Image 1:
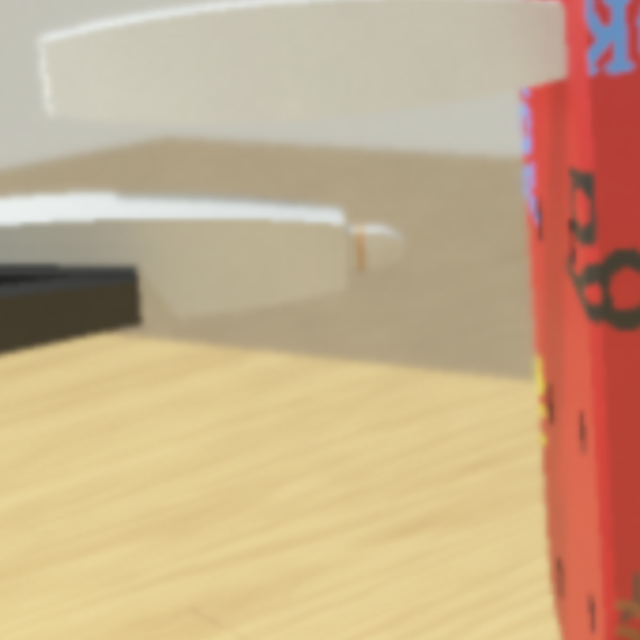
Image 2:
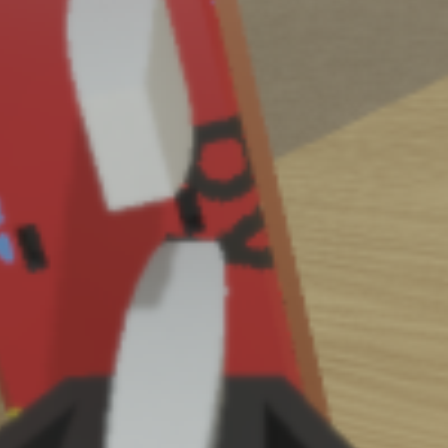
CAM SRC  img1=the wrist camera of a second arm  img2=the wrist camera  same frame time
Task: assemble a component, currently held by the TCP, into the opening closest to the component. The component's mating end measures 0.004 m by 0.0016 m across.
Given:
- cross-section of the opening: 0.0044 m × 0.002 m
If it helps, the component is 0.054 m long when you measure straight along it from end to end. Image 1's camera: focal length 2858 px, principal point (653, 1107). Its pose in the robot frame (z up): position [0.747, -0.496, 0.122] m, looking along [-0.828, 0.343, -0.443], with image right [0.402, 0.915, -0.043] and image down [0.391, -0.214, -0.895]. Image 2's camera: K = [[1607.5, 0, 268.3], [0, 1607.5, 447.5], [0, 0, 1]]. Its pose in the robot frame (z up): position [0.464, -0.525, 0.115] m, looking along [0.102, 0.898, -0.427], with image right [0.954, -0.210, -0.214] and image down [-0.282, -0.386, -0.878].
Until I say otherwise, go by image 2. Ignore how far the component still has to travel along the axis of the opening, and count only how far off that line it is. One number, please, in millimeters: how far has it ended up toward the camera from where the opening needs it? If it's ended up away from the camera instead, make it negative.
+1.1 mm

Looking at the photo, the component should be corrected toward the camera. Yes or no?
No

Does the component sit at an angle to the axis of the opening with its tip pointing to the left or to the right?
Right

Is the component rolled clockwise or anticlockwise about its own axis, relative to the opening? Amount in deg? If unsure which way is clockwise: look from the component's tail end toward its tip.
15° clockwise

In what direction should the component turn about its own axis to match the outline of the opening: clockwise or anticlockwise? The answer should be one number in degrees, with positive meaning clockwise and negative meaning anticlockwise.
-15

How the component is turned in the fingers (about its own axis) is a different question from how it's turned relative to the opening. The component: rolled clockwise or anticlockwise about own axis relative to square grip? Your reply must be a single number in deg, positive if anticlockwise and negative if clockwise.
-3

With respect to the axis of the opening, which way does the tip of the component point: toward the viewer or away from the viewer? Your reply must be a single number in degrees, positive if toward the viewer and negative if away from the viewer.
-1

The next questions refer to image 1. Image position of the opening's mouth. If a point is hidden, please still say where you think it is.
(572, 241)

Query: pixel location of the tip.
(403, 246)

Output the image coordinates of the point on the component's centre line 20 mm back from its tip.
(194, 255)

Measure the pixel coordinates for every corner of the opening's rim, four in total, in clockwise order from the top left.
(568, 217), (573, 220), (576, 266), (571, 263)

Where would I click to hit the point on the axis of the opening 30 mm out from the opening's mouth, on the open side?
(268, 269)

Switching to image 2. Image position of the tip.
(194, 260)

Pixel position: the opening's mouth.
(189, 211)

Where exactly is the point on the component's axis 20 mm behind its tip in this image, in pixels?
(181, 350)

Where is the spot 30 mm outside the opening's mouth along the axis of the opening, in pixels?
(197, 334)

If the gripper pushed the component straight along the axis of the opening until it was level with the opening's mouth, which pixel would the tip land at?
(190, 199)

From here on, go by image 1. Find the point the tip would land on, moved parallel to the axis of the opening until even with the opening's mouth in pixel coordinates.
(572, 231)
